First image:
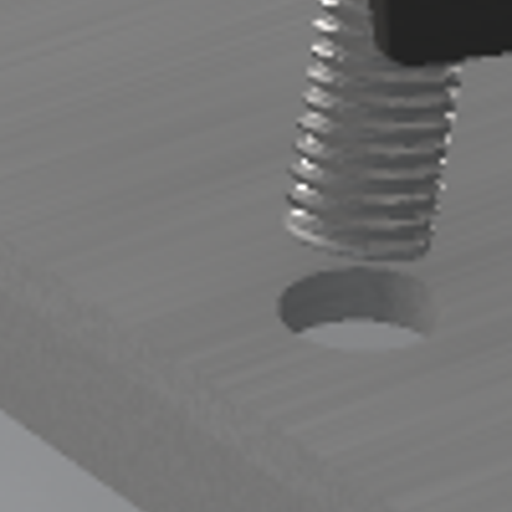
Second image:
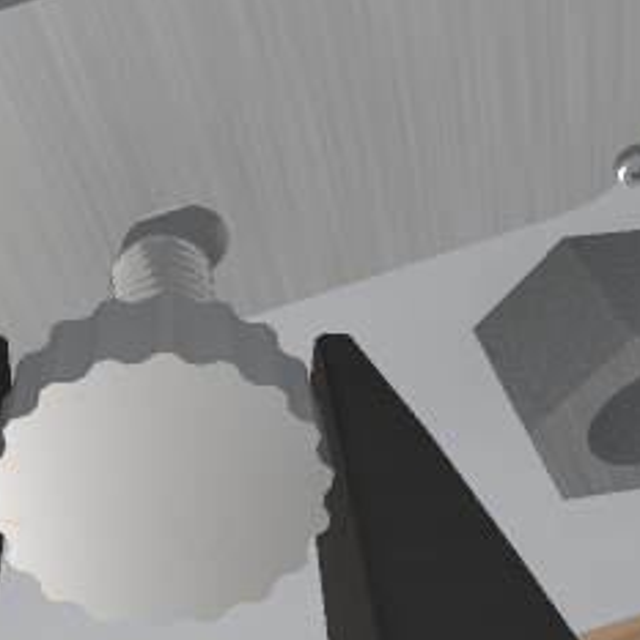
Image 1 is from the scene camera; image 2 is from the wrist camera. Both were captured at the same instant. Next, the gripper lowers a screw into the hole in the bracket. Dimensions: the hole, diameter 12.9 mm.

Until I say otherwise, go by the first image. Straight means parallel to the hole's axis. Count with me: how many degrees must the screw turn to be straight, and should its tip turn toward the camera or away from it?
14 degrees, away from the camera.

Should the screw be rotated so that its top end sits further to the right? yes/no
no

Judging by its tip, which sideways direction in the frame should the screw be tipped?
Right

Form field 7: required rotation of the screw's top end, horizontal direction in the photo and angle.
Left, 8°

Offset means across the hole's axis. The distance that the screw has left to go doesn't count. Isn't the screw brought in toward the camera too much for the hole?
No

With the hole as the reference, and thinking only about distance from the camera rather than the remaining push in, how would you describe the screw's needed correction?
Closer to the camera

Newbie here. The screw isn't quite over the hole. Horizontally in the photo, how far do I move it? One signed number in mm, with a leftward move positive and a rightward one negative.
-1 mm
